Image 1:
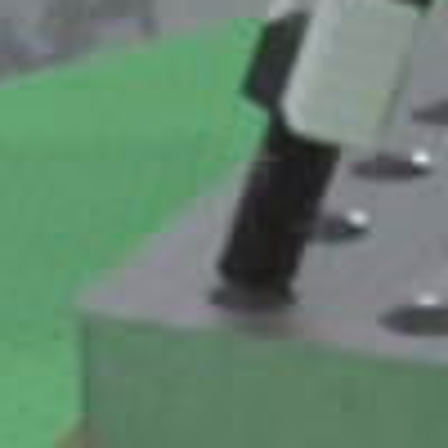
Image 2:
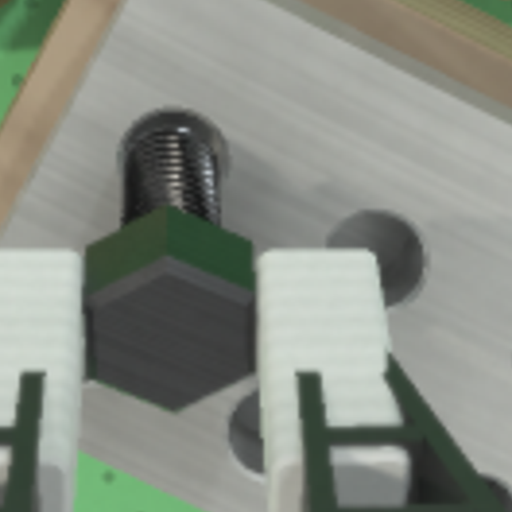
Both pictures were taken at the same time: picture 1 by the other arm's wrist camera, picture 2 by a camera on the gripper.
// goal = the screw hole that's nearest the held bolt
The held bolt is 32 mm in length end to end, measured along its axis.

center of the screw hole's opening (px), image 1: [253, 293]
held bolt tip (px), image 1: [252, 281]
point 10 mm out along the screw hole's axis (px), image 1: [252, 215]
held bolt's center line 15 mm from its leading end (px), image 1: [292, 167]
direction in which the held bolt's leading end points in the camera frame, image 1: [-0.26, 0.87, 0.41]
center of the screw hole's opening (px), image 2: [173, 162]
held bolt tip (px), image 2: [170, 164]
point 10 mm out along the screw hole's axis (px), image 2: [173, 183]
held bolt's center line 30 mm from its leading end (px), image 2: [170, 333]
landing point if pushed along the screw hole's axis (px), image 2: [170, 161]
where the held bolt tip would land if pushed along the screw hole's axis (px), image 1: [252, 294]
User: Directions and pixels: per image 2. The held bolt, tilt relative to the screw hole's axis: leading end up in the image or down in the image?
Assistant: up
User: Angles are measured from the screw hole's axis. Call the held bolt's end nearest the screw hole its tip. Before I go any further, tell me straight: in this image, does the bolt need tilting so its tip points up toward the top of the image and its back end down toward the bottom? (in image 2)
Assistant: No
